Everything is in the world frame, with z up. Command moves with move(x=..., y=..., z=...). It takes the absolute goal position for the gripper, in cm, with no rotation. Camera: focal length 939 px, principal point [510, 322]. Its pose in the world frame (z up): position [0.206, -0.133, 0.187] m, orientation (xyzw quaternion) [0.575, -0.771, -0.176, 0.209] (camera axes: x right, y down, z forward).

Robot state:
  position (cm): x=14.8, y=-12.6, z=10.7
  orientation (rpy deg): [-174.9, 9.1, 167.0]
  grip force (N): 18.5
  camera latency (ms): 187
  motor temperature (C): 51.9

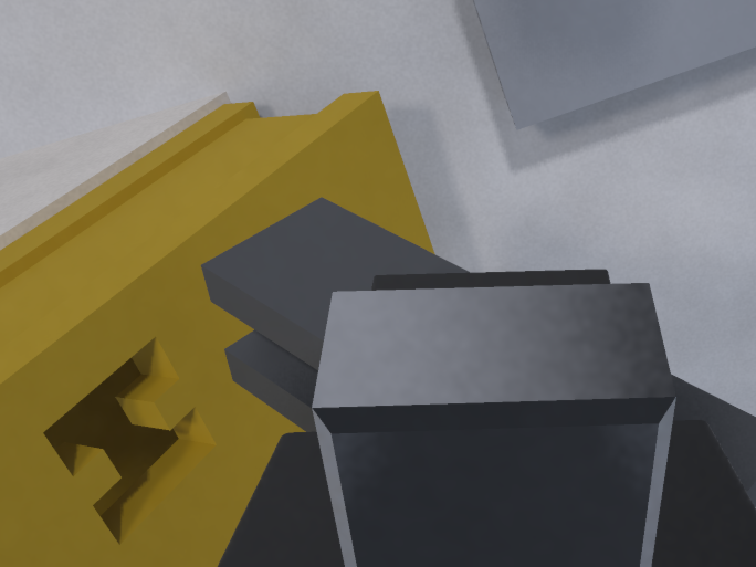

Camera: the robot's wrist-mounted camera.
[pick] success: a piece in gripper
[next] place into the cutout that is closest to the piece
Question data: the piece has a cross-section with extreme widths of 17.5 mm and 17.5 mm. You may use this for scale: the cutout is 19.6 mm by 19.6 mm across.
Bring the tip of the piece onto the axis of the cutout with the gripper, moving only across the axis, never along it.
move(x=13.1, y=-11.9, z=11.7)
